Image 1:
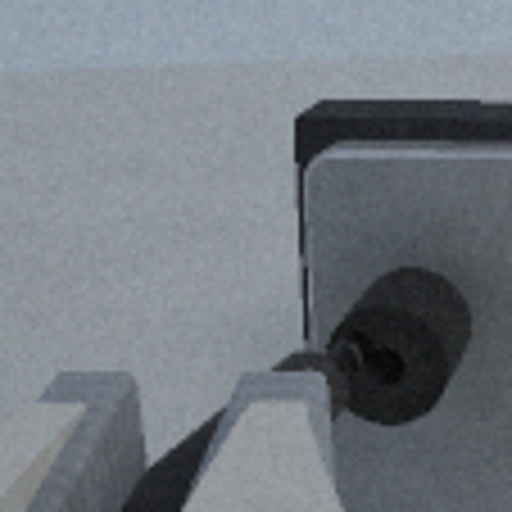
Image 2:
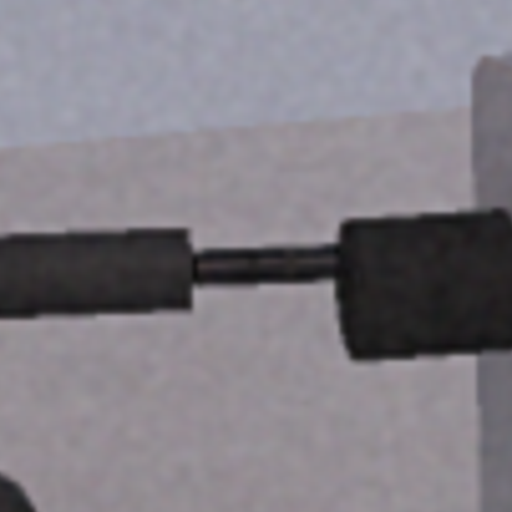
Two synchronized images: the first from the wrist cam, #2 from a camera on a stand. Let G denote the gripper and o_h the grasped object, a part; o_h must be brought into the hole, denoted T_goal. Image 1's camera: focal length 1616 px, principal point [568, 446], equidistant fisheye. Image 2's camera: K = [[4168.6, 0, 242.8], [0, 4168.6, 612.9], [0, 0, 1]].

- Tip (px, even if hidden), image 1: [360, 345]
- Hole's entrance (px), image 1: [385, 366]
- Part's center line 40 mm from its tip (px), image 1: [195, 490]
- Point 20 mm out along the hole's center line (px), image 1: [340, 435]
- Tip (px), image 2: [340, 262]
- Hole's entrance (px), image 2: [350, 291]
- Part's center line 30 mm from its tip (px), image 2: [17, 276]
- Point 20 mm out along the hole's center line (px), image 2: [138, 307]
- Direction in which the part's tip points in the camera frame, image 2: [1.00, -0.05, 0.08]
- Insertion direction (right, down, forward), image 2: [0.98, -0.09, 0.19]
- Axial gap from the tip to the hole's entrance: 0.3 mm
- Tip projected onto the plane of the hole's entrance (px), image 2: [343, 262]
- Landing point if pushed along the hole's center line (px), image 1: [360, 345]
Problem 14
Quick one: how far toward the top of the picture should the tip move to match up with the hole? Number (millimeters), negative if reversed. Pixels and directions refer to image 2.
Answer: -2.7
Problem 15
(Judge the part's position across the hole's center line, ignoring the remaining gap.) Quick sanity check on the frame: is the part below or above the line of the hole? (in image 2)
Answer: Above
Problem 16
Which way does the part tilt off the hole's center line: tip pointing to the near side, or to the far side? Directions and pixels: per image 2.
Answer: Near side
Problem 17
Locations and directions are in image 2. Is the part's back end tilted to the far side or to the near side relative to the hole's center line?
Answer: Far side
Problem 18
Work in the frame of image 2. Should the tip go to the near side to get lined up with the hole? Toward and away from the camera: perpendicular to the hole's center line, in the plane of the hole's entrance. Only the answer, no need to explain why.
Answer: Yes
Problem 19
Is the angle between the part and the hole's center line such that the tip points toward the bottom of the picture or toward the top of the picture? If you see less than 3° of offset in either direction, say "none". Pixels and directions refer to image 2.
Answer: none
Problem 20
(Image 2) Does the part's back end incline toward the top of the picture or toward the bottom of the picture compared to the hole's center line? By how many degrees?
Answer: Up, 2°
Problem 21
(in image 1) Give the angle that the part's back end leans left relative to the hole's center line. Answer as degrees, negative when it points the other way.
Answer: +7
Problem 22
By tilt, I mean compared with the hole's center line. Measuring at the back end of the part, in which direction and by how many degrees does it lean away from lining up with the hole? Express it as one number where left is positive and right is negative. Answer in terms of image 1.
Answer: +7°
